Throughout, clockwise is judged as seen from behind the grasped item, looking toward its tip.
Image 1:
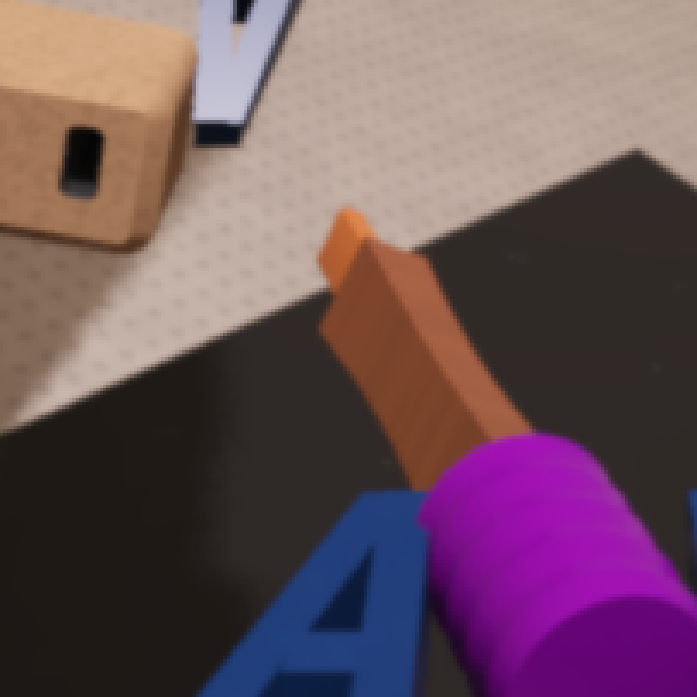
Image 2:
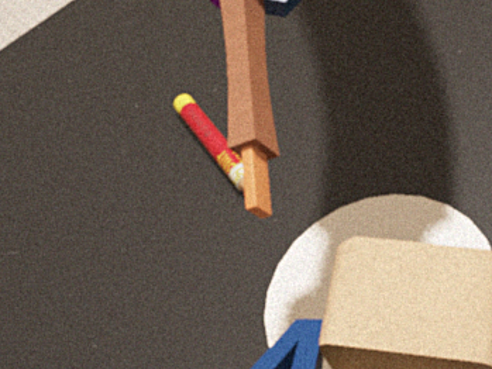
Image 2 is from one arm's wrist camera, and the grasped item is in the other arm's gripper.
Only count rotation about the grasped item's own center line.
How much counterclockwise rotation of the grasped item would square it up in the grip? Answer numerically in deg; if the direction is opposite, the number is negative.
28
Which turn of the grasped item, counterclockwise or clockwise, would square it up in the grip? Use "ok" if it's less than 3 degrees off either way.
counterclockwise
